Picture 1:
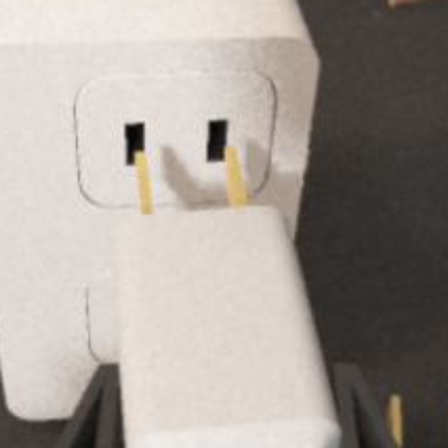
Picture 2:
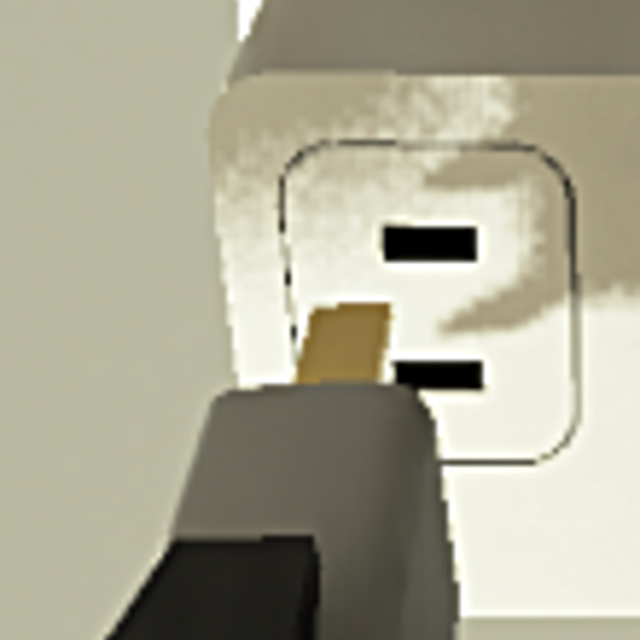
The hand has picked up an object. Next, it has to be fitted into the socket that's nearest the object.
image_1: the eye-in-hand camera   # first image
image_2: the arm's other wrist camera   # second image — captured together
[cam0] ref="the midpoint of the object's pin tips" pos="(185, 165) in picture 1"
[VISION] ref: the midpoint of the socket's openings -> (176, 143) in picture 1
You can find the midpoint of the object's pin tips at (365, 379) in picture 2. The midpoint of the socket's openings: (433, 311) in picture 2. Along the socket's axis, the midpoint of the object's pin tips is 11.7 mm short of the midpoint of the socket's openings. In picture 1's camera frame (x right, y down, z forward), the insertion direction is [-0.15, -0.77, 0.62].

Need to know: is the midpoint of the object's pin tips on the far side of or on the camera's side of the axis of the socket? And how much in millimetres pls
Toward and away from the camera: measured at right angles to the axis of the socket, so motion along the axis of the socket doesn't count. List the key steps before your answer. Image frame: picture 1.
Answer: Picture 1: tip at (185, 165), socket at (176, 143)
Picture 2: tip at (365, 379), socket at (433, 311)
Let g be the gap along the axis, d the offset away from picture 1's camera, and s the offset to the right in picture 1
s ≈ 0.7 mm
In picture 1 it looks 3.3 mm out along the axis: 0.59 g + 0.8 d = 3.3
In picture 2 it looks 6.4 mm out along the axis: 0.46 g - 0.36 d - 0.81 s = 6.4
Solving: g = 11.6 mm, d = -4.5 mm
Answer: 4.5 mm to the camera's side
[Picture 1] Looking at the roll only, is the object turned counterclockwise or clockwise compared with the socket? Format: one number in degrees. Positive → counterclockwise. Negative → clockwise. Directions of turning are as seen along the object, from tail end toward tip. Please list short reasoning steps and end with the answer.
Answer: Across its tip, its midline runs from (136, 169) to (234, 161)
Matched to the socket, that would run from (136, 166) to (234, 164)
So it's rolled about 3° counterclockwise
Answer: 3
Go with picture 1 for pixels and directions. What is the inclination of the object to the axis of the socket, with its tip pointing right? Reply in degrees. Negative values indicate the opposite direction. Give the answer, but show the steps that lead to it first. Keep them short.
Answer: Tip at (185, 165)
50 mm back along its center line: (229, 438)
If it were straight, that would be at (242, 438)
The difference has a component of 13.1 px left
At about 8.87 px/mm, that's 13.1 / 8.87 = 1.5 mm
Its tail end leans asin(1.5 / 50) = 2° that way, so its tip points right
Answer: 2
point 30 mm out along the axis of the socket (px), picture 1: (203, 275)
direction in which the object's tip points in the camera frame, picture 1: [-0.12, -0.77, 0.63]
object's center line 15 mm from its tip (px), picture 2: (343, 479)
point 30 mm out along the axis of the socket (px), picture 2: (400, 495)
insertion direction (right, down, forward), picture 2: [-0.02, -0.58, 0.82]
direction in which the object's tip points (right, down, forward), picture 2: [-0.02, -0.60, 0.80]
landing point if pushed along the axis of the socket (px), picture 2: (380, 313)
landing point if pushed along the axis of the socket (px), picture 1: (175, 117)
